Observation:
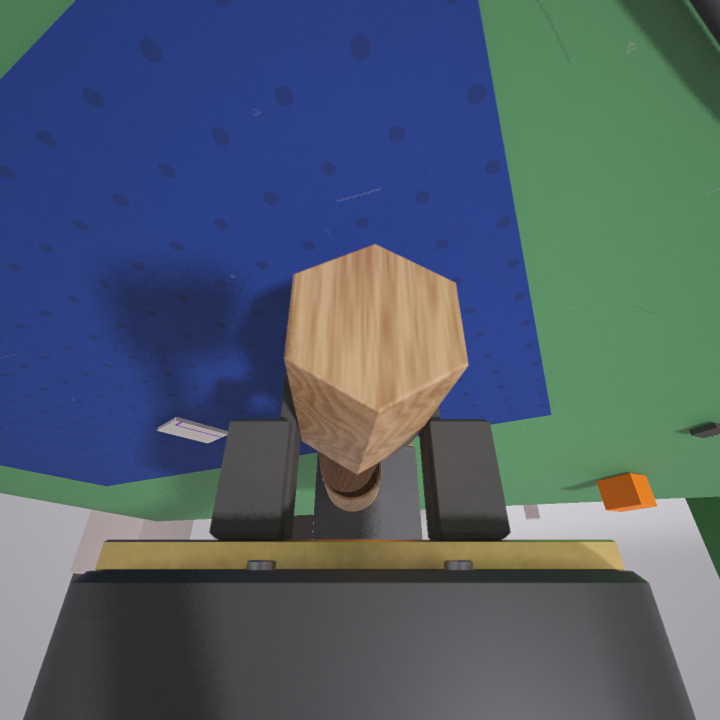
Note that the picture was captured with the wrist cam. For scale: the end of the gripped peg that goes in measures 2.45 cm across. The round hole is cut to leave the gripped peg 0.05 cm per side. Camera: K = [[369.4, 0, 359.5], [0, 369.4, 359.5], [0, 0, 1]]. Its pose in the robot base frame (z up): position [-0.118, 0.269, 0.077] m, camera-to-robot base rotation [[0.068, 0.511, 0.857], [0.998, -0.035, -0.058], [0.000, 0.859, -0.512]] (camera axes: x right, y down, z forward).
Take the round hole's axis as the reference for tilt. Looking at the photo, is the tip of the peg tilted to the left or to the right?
To the left.

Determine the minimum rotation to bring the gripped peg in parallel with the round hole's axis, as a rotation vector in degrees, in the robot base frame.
[0, -3, 4]

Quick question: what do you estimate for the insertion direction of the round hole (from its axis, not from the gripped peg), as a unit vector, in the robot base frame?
[1.00, -0.07, 0.00]

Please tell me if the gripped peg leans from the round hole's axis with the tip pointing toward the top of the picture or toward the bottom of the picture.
up

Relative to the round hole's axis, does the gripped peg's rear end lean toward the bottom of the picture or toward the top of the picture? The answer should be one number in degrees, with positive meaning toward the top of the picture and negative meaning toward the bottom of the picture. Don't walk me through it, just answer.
-2.7

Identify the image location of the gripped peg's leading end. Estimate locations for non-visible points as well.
(346, 465)

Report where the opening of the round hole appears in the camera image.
(351, 468)

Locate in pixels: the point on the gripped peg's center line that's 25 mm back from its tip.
(349, 451)

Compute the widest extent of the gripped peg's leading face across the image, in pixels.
45 px

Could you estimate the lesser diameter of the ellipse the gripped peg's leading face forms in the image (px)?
44 px

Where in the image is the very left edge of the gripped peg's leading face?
(324, 464)

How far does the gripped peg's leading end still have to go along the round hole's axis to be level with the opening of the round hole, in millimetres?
Unclear when looking along the axis: probably 0 to 14 mm. A side view would settle it.

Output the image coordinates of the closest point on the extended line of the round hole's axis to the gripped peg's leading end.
(351, 468)

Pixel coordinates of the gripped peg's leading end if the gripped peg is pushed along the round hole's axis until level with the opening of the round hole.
(346, 465)
